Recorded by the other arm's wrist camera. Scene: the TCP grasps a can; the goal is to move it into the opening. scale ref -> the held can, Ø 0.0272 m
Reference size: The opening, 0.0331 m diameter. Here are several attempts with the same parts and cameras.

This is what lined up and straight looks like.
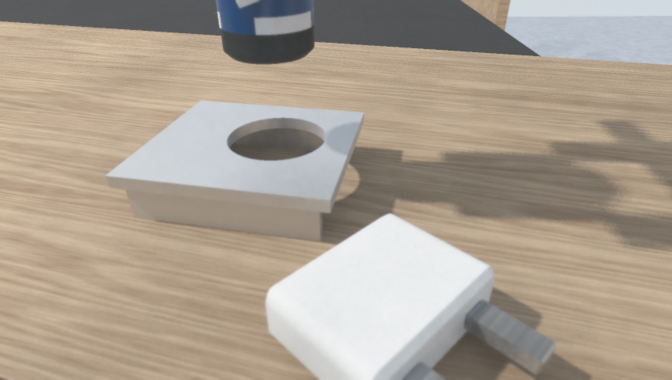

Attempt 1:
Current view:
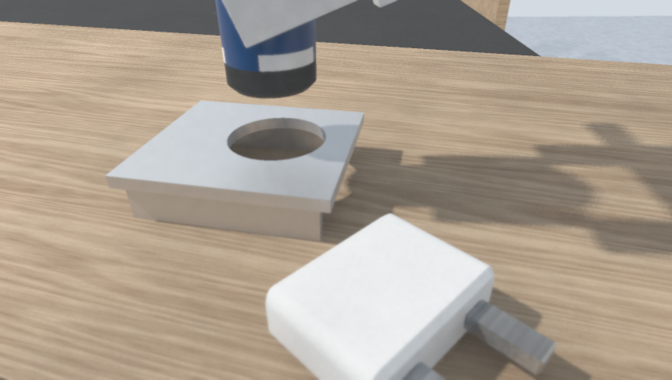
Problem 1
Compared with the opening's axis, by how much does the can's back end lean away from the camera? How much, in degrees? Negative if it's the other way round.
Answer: 0

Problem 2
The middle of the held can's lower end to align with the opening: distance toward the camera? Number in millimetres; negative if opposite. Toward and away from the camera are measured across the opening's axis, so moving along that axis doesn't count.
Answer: -2.8

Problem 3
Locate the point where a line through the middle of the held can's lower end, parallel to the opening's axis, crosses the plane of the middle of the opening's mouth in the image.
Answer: (277, 140)

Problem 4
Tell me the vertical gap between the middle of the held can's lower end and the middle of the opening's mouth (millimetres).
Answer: 19.0

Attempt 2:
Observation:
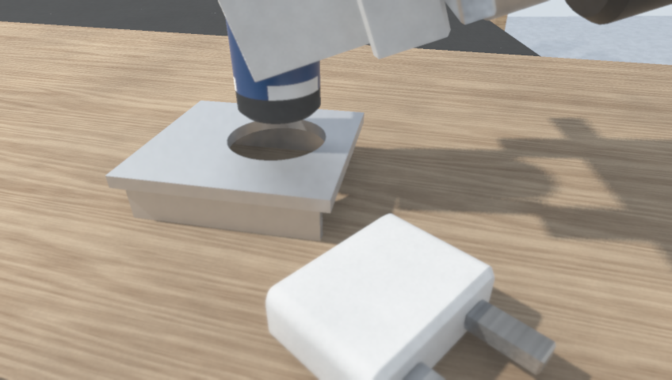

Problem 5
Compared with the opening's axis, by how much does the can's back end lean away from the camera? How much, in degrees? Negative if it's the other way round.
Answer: 0

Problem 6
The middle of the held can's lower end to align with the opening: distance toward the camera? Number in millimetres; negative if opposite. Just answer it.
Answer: 2.5

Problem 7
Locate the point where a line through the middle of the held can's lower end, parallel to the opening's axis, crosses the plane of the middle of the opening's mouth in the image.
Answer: (281, 133)

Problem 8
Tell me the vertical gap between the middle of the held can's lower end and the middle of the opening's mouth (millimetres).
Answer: 8.6

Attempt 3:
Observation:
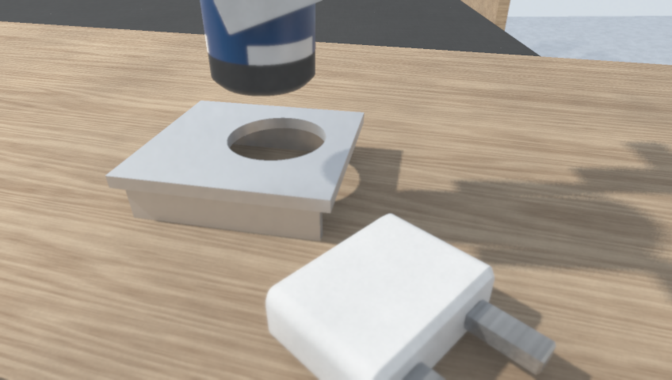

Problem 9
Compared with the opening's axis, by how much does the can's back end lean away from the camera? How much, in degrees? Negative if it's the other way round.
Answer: -3

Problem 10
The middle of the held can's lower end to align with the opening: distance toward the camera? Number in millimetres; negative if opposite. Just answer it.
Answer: -19.4

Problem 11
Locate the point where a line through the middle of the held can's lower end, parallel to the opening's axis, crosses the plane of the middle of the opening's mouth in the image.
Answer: (272, 165)

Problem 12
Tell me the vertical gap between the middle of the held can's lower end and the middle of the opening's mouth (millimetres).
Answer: 26.4

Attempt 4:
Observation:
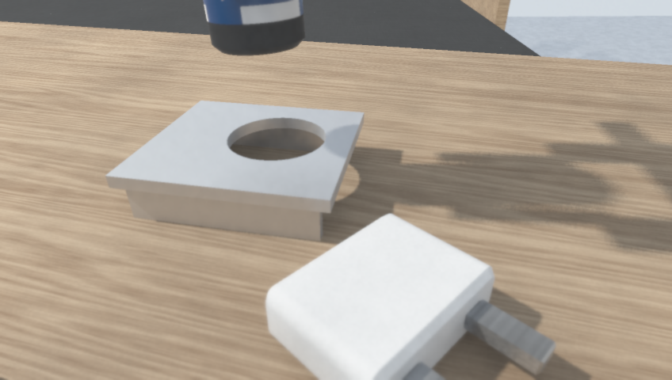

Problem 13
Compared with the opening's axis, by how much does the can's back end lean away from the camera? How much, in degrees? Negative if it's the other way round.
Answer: 3

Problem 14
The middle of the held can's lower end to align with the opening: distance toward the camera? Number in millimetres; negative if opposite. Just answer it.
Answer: -1.7

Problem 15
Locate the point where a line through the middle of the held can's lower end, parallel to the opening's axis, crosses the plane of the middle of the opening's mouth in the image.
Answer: (268, 139)

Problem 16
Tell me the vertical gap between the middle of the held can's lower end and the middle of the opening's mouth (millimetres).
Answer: 30.6

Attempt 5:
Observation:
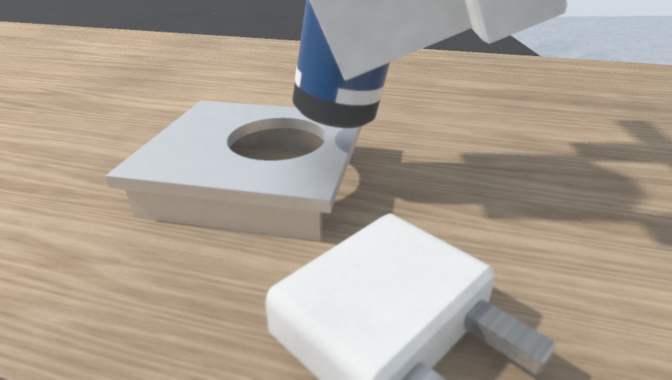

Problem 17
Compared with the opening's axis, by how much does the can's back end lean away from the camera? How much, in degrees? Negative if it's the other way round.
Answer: -1

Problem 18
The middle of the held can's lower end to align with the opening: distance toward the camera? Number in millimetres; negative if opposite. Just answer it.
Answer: -3.0

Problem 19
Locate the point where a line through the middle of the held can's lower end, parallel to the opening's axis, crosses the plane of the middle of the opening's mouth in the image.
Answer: (333, 138)

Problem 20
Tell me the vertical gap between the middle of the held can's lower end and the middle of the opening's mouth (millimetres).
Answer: 9.6

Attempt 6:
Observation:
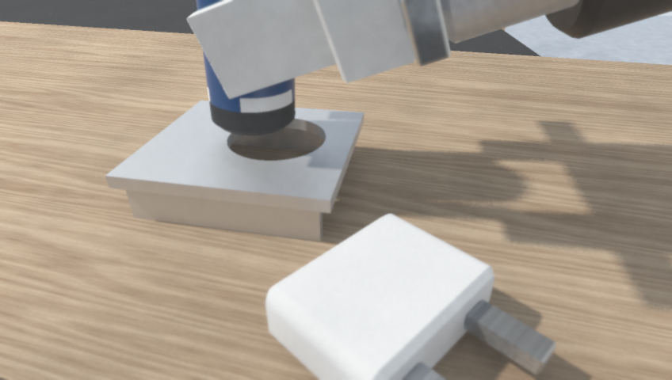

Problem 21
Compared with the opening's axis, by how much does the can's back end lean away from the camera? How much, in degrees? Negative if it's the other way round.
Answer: -1

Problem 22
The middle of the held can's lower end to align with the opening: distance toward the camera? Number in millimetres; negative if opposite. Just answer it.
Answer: 2.1

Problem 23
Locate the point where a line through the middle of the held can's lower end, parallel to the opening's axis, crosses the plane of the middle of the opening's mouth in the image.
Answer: (256, 136)

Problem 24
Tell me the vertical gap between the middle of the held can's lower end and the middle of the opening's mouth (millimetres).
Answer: 5.7

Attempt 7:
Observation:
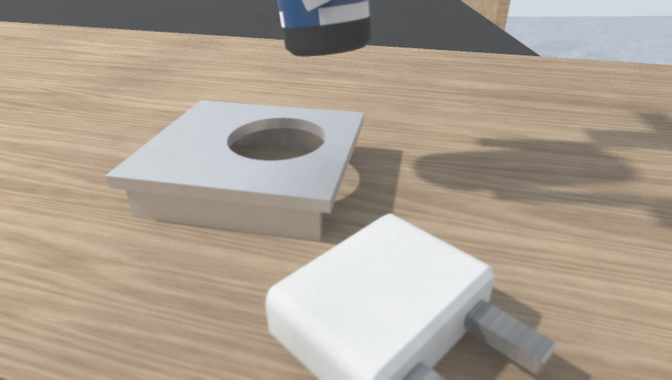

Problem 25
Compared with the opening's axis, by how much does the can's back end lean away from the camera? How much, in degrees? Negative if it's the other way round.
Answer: 8

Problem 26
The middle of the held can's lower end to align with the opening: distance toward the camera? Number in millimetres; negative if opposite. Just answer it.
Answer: 4.5

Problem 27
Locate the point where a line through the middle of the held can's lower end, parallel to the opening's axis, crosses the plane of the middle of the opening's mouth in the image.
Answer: (330, 129)

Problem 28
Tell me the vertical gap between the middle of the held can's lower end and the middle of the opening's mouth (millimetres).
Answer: 27.5
